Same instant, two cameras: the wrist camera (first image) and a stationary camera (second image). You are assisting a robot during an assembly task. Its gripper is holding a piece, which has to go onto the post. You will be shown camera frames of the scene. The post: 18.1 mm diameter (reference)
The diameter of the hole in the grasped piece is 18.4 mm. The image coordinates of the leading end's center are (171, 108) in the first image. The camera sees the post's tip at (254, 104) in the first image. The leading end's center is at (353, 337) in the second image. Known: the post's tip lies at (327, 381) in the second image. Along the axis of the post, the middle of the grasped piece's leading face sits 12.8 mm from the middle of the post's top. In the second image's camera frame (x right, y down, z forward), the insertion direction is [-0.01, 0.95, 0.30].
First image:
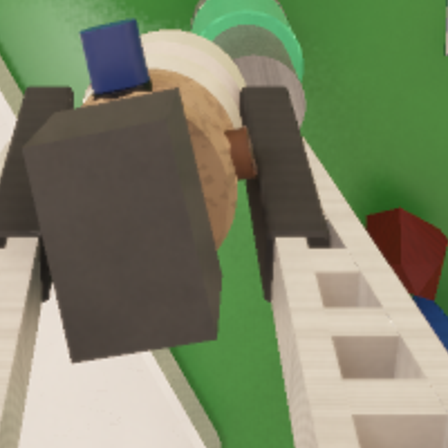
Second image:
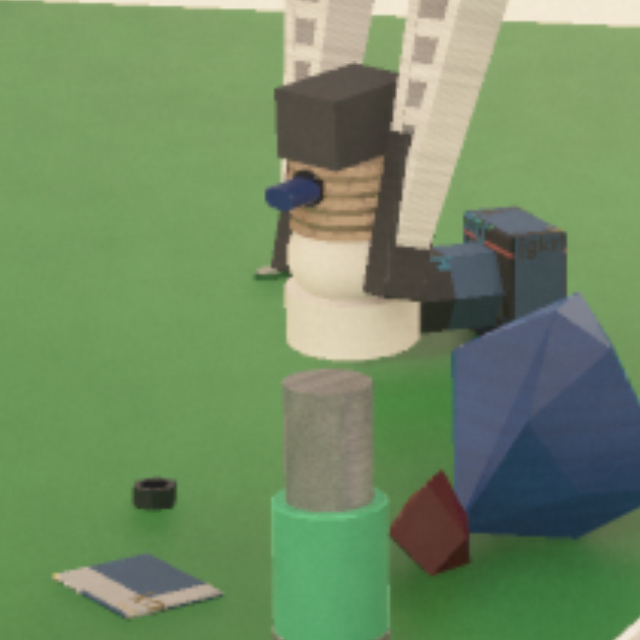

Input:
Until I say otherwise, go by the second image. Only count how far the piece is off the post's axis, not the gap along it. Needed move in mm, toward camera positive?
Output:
-13.9 mm
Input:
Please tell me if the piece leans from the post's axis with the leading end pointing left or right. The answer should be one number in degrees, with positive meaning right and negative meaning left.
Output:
1
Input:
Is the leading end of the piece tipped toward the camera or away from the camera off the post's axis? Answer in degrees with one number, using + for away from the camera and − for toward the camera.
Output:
5
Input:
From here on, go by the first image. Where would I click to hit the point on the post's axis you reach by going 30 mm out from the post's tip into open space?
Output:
(268, 173)
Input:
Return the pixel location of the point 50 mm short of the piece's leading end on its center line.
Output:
(120, 235)
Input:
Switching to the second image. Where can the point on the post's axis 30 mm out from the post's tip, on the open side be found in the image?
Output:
(324, 235)
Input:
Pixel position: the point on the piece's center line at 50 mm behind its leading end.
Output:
(344, 90)
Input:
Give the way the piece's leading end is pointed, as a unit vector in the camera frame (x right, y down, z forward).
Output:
[0.00, 0.92, 0.39]
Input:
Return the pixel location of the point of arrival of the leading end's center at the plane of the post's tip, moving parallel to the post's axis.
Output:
(354, 400)
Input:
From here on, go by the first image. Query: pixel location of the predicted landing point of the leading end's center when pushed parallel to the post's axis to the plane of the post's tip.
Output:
(173, 84)
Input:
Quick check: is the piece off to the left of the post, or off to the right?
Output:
It's off to the left.
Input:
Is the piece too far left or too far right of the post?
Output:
left
